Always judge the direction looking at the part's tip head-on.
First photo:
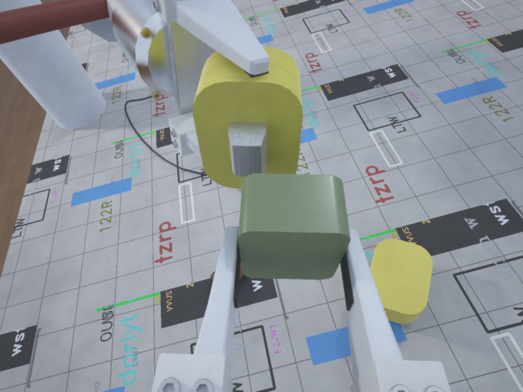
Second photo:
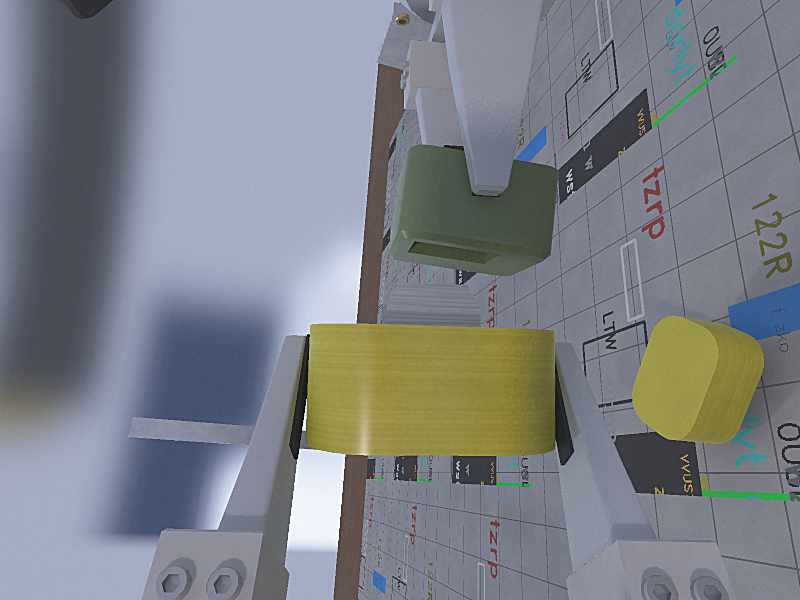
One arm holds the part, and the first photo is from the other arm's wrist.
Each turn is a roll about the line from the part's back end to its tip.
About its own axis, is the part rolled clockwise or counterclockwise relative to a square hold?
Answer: counterclockwise
